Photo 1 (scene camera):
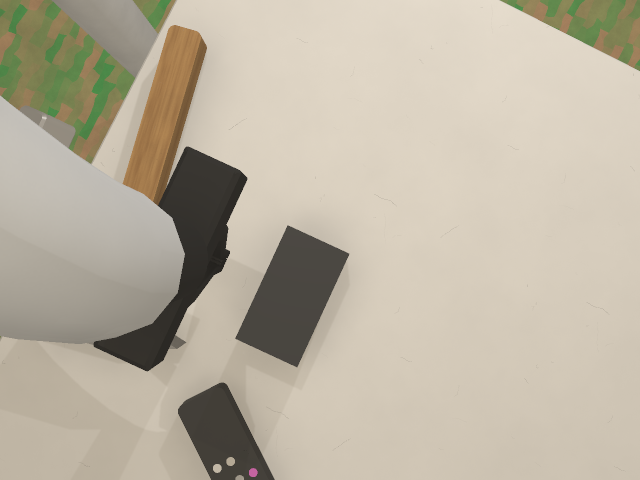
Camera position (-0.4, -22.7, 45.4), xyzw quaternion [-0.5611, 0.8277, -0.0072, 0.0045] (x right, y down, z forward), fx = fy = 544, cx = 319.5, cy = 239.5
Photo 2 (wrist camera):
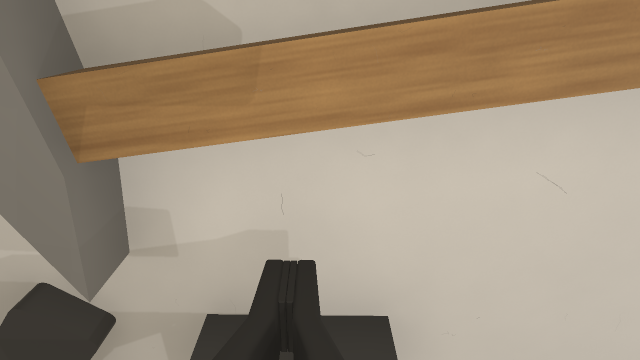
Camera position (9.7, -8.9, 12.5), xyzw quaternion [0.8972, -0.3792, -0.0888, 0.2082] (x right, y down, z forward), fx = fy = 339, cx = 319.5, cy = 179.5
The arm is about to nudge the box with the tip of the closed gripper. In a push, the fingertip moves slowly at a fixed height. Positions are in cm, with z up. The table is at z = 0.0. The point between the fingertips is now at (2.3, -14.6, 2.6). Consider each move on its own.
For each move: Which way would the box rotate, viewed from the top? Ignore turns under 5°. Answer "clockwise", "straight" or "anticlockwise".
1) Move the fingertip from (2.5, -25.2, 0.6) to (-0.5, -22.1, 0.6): straight
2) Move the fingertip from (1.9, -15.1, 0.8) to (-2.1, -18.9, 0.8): straight
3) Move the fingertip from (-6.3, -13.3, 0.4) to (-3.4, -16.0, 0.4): clockwise
